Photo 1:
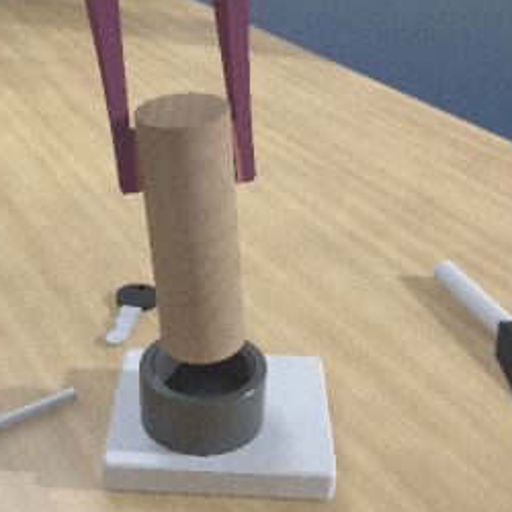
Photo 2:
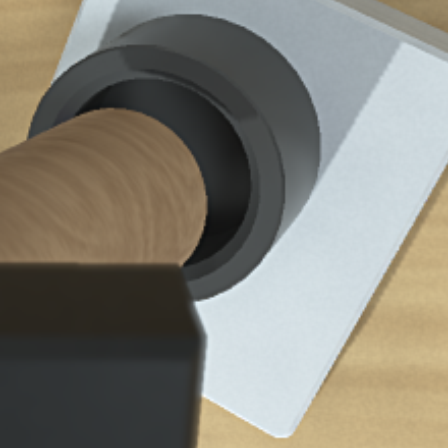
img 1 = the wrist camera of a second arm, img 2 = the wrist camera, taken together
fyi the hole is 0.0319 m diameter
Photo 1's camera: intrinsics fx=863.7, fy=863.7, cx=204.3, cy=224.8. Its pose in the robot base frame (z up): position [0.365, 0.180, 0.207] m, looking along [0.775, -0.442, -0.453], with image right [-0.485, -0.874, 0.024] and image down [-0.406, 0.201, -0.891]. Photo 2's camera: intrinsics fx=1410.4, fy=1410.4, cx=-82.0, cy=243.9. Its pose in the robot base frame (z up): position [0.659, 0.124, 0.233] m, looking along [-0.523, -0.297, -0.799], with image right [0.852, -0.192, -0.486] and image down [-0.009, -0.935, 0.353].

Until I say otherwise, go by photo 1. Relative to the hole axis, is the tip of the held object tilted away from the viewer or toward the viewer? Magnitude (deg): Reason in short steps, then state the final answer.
If it were straight, the held object would be seen about 56° from end-on
It's seen about 54° from end-on
Its tail end leans 56 - 54 = 2° toward the viewer, so its tip points away from the viewer
Answer: 2° away
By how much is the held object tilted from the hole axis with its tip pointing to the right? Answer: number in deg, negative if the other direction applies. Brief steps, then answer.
Tip at (203, 337)
50 mm back along its center line: (190, 203)
If it were straight, that would be at (207, 201)
The difference has a component of 16.5 px to the left
At about 3.28 px/mm, that's 16.5 / 3.28 = 5.0 mm
Its tail end leans asin(5.0 / 50) = 6° that way, so its tip points to the right
Answer: 6
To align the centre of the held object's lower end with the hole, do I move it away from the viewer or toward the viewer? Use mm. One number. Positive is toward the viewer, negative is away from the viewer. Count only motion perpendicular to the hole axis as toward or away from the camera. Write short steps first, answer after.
Photo 1: tip at (203, 337), hole at (203, 363)
Photo 2: tip at (117, 198), hole at (148, 179)
Let g be the gap along the axis, d the offset away from photo 1's camera, and s the offset to the right in photo 1
s ≈ -0.2 mm
In photo 1 it looks 8.4 mm out along the axis: 0.81 g + 0.59 d = 8.4
In photo 2 it looks -0.9 mm across the axis (down is positive): 0.92 d + 0.4 s = -0.9
Solving: g = 11.0 mm, d = -0.9 mm
Answer: -0.9
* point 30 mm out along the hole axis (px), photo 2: (72, 246)
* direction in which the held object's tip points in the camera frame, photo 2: [0.48, -0.26, 0.84]
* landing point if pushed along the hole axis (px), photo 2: (143, 175)
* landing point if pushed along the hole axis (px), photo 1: (202, 365)
